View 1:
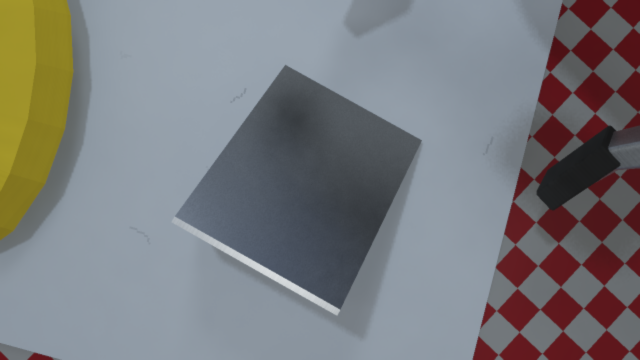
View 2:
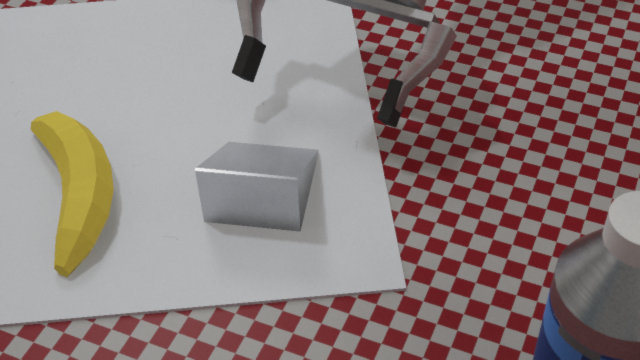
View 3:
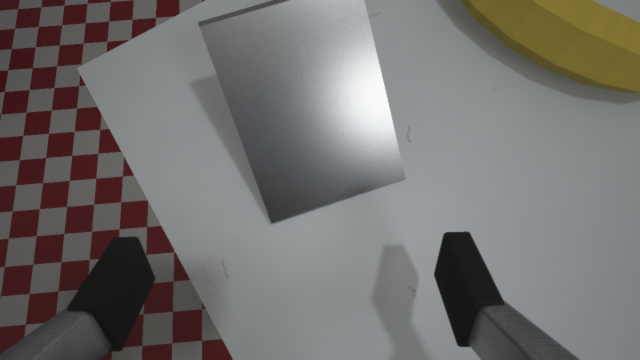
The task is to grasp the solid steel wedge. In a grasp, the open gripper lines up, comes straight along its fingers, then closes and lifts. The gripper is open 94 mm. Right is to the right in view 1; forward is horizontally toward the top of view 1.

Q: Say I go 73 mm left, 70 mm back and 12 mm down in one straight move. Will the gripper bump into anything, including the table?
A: No
